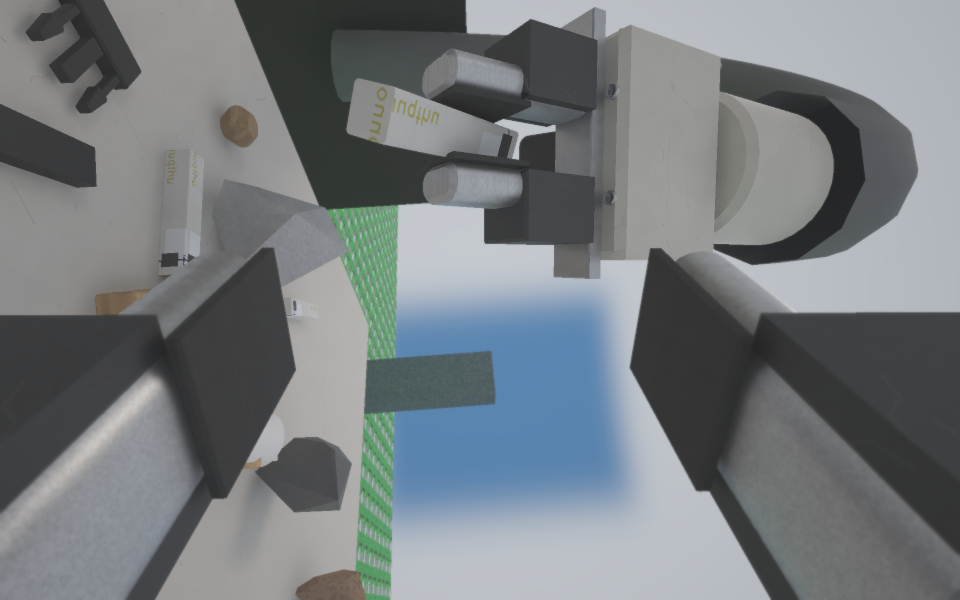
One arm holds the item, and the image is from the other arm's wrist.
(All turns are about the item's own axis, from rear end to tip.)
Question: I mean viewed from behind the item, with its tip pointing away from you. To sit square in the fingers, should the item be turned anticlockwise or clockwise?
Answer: Clockwise
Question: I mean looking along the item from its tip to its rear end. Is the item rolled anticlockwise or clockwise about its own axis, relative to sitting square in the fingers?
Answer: Clockwise
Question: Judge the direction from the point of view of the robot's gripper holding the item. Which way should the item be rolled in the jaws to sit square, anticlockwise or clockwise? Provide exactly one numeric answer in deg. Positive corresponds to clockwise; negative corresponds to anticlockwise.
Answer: 19.2
